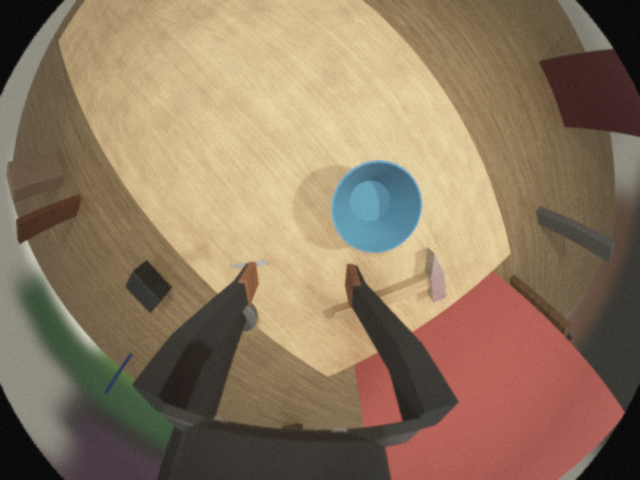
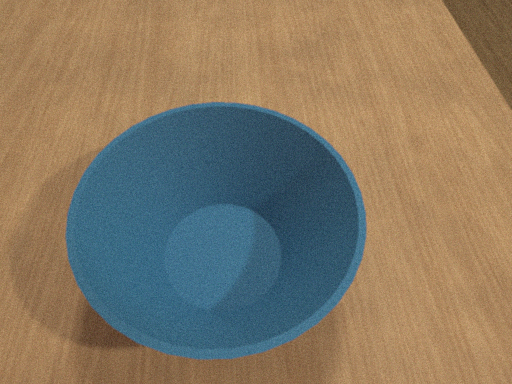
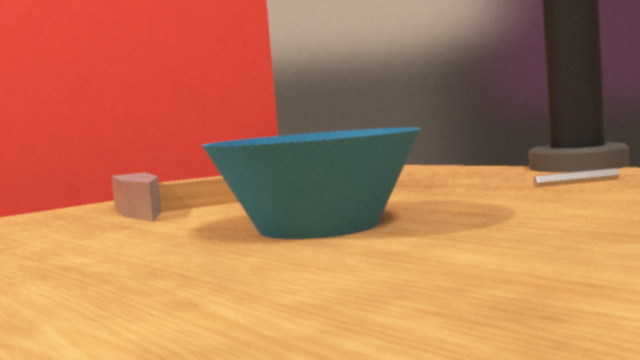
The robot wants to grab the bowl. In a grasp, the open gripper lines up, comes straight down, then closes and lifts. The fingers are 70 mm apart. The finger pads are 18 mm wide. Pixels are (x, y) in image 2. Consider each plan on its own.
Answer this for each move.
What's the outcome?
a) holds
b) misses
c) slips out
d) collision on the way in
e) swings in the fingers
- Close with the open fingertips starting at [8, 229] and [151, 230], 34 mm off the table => e
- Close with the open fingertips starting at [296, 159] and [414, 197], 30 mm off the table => d
